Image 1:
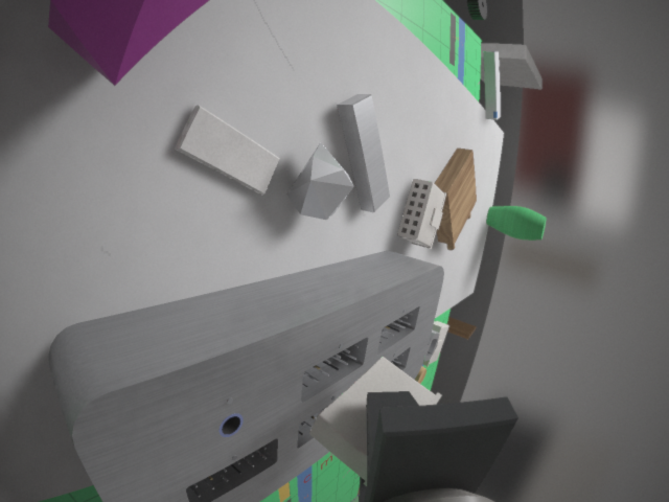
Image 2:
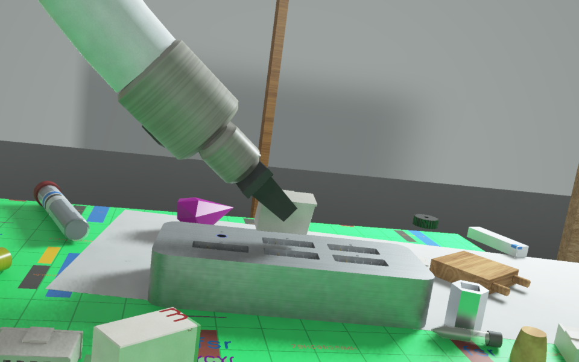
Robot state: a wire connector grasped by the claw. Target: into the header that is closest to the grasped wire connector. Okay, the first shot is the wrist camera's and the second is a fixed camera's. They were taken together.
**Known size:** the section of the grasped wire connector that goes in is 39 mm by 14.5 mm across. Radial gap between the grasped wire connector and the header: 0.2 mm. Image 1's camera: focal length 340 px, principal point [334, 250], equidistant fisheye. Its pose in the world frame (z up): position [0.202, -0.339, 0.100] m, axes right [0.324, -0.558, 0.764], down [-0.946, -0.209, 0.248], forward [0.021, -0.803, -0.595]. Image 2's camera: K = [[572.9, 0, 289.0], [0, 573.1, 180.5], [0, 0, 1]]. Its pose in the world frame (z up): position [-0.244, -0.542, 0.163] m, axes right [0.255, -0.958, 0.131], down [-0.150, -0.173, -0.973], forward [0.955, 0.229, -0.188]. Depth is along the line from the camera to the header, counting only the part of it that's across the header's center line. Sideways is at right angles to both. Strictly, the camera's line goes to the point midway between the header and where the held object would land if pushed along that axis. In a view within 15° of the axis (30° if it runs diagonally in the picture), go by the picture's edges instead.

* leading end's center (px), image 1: [348, 393]
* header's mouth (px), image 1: [337, 368]
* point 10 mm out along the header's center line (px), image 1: [357, 379]
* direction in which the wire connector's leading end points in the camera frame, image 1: [-0.74, -0.51, 0.44]
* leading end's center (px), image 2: [280, 227]
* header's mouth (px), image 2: [288, 242]
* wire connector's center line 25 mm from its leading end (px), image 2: [287, 199]
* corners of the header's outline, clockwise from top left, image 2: [262, 237], [312, 242], [315, 248], [262, 243]
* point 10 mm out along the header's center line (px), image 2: [290, 229]
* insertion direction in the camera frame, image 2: [-0.13, 0.97, 0.19]
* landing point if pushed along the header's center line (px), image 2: [278, 242]
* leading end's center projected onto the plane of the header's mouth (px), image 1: [323, 379]

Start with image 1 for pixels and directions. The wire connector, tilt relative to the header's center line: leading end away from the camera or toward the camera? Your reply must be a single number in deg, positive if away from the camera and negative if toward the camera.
-15

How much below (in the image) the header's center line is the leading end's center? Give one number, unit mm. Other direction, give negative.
6

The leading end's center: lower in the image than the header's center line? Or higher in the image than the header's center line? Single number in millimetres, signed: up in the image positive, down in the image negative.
-6

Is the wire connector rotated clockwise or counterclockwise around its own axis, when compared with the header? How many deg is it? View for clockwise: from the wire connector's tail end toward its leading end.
counterclockwise, 9 deg

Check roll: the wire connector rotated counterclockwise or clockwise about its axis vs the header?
counterclockwise

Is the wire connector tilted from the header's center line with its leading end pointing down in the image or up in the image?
up

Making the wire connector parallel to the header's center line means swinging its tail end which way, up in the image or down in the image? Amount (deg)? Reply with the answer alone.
up, 10 deg

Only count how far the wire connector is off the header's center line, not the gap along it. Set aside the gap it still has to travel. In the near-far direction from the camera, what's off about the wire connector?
It's too near the camera.

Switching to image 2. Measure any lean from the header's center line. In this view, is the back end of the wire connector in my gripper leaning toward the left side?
No

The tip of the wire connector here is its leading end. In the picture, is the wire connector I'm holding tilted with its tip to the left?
Yes

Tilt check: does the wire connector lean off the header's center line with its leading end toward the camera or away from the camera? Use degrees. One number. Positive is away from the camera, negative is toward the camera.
16

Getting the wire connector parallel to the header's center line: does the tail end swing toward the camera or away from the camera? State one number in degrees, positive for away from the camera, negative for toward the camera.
16
